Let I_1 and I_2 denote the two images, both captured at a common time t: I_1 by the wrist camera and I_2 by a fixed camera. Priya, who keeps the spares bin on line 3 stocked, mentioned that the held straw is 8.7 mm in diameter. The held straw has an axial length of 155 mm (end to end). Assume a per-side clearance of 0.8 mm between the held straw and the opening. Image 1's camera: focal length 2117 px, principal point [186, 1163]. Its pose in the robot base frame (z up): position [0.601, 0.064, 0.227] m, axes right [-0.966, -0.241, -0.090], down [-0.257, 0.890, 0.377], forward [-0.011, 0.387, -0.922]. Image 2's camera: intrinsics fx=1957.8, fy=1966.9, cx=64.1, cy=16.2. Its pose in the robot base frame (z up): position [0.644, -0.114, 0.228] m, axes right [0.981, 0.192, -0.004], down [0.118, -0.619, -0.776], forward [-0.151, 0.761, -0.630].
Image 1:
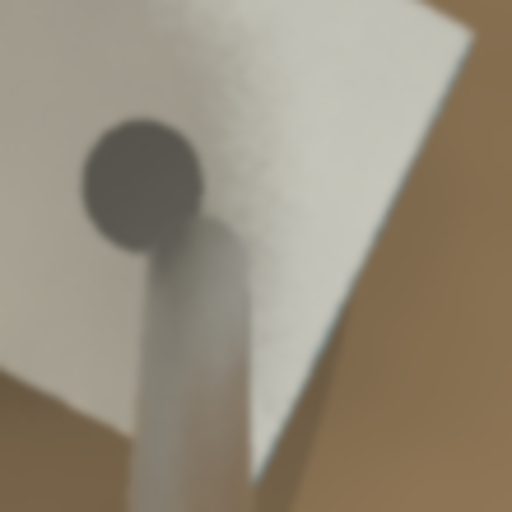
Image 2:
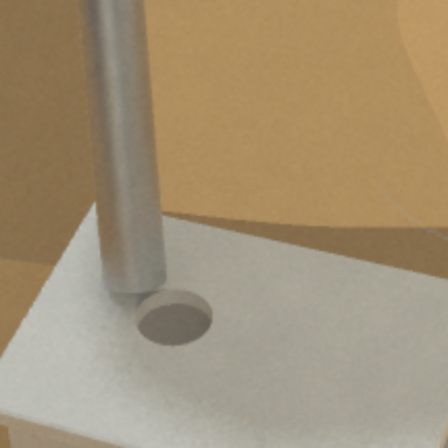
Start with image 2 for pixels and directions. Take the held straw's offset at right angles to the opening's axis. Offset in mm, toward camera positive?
-6.1 mm

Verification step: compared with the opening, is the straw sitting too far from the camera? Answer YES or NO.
YES

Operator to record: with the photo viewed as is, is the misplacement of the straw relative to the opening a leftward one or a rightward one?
Leftward

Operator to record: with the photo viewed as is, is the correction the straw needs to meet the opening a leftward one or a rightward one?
Rightward

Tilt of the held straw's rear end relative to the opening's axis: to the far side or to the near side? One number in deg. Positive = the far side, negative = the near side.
19

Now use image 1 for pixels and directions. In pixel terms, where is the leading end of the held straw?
[197, 268]

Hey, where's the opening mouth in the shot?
[142, 187]

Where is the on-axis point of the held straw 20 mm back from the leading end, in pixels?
[194, 370]

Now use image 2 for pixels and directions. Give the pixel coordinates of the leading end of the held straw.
[134, 279]

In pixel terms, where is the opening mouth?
[173, 317]

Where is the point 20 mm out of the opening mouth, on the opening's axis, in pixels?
[163, 204]

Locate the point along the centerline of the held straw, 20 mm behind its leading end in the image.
[122, 139]

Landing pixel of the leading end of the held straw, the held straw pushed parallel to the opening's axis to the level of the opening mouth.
[135, 287]

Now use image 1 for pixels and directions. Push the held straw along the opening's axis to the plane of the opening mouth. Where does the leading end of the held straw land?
[197, 267]
